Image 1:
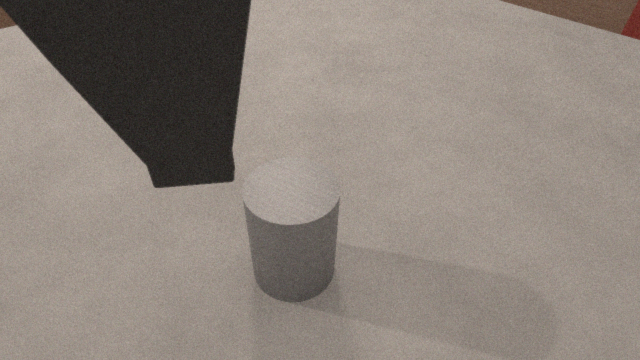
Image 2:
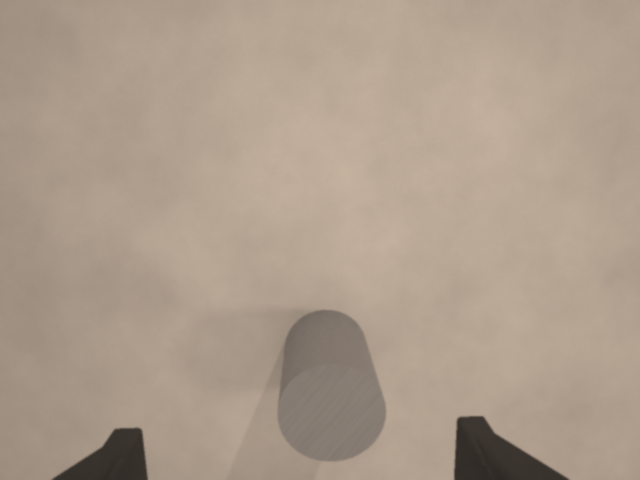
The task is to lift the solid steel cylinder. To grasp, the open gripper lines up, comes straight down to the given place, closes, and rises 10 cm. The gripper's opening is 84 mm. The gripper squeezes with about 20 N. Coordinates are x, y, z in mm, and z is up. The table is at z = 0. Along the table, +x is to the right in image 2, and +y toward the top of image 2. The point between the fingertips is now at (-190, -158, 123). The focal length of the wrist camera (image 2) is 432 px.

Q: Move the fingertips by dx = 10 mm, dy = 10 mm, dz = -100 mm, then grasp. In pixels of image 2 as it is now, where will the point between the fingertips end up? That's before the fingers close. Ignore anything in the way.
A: (323, 296)

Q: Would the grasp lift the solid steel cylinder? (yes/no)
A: no
